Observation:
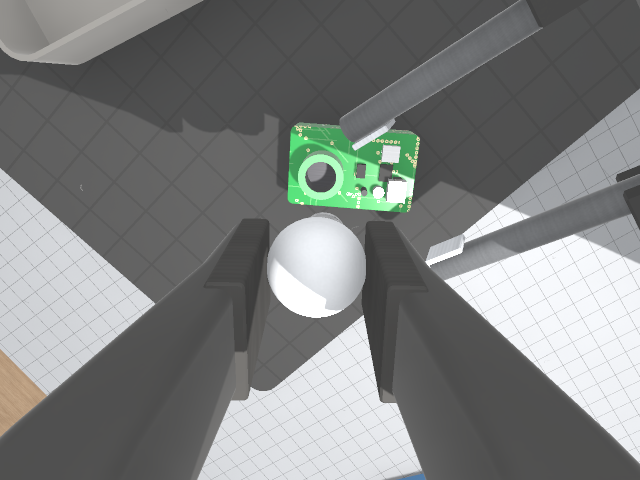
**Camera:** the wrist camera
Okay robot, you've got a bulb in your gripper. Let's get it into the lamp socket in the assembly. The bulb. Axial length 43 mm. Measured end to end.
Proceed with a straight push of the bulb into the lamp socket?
Not yet. Shift the bulb 5.1 mm left and 2.7 mm toward the top of the picture. Then slide it straight in.

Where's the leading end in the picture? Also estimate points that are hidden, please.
(324, 232)

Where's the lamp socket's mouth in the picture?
(320, 177)

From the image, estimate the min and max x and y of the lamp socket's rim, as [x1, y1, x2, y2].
[305, 161, 336, 192]

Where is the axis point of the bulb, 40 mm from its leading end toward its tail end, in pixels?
(313, 282)

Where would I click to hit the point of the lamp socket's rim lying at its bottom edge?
(320, 192)

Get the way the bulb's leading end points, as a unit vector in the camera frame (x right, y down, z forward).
[0.07, -0.31, 0.95]

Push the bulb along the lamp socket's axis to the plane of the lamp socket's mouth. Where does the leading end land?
(331, 183)
